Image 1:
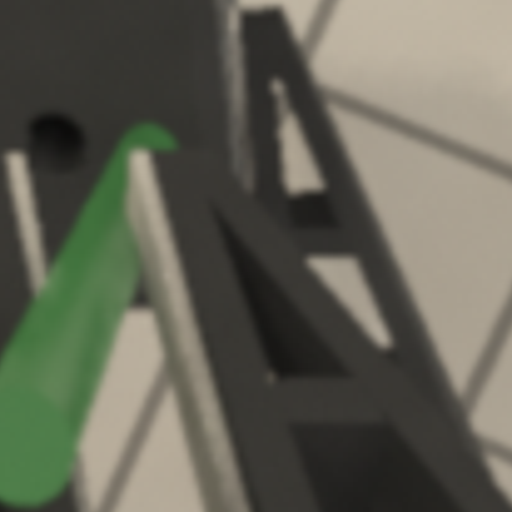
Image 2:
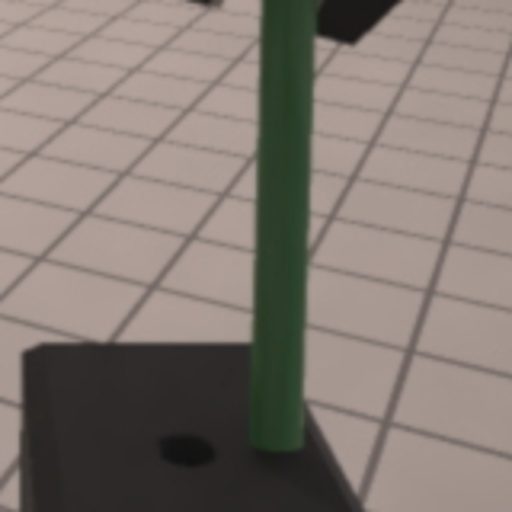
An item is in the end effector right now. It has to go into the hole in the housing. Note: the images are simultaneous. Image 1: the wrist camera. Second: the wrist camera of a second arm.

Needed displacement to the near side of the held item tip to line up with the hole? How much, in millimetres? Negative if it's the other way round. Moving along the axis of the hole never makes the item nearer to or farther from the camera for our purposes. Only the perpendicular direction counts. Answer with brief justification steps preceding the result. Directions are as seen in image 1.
Image 1: tip at (149, 154), hole at (55, 144)
Image 2: tip at (275, 442), hole at (186, 449)
Let g be the gap along the axis, d the offset away from image 1's camera, and s the offset to the right in image 1
s ≈ 6.7 mm
In image 1 it looks -1.5 mm out along the axis: 0.35 g + 0.93 d - 0.06 s = -1.5
In image 2 it looks 1.3 mm out along the axis: 0.86 g - 0.51 d - 0.05 s = 1.3
Solving: g = 1.0 mm, d = -1.6 mm
Answer: -1.6
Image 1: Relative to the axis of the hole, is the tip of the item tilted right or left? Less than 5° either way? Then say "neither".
neither
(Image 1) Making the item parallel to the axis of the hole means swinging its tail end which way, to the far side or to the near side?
far side
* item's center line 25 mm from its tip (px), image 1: (119, 221)
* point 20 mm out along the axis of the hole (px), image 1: (25, 257)
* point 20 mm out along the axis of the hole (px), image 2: (202, 210)
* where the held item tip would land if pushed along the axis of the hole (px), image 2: (274, 452)
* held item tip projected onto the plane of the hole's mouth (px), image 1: (149, 149)
